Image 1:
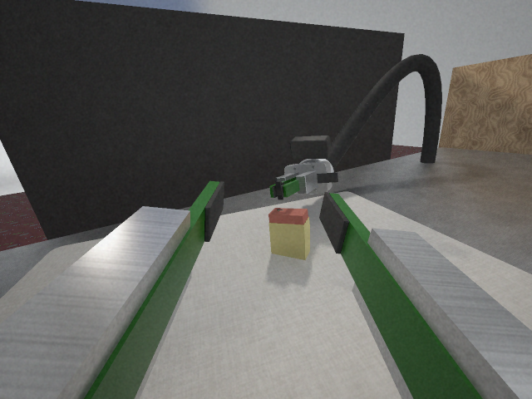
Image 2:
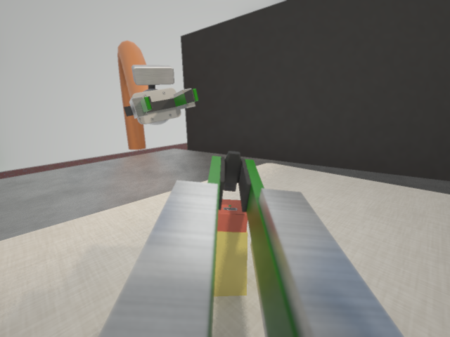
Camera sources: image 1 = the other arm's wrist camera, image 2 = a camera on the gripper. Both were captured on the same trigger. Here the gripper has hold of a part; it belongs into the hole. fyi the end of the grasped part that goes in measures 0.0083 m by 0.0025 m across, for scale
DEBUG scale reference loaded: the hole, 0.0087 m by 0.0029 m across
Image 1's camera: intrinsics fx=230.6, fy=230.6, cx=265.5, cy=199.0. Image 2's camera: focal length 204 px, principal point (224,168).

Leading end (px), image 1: (280,199)
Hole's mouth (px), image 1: (280,209)
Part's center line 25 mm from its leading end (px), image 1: (278,181)
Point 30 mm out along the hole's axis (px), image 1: (277,189)
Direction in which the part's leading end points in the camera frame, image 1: [0.12, 0.98, 0.18]
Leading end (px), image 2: (229,190)
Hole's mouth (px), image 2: (230,208)
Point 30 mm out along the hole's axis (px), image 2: (233,165)
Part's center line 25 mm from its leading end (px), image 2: (234,152)
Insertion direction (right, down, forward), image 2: [-0.06, 0.97, 0.25]
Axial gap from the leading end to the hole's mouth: 14.0 mm
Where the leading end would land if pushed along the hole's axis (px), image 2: (227,210)
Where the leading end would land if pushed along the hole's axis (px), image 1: (282,209)

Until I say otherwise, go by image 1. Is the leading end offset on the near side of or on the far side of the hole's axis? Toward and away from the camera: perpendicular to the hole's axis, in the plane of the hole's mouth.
Far side

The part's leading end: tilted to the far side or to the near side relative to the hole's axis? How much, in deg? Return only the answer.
Near side, 8°

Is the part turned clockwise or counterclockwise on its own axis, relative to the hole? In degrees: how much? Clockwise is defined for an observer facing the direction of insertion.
Unclear from this view: somewhere between 7° clockwise and 23° counterclockwise. I'd look again from closer, or from another side.

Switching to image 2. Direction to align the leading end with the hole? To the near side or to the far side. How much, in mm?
Far side, 2.9 mm

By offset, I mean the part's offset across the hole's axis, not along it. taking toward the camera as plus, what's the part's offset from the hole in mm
+2.9 mm
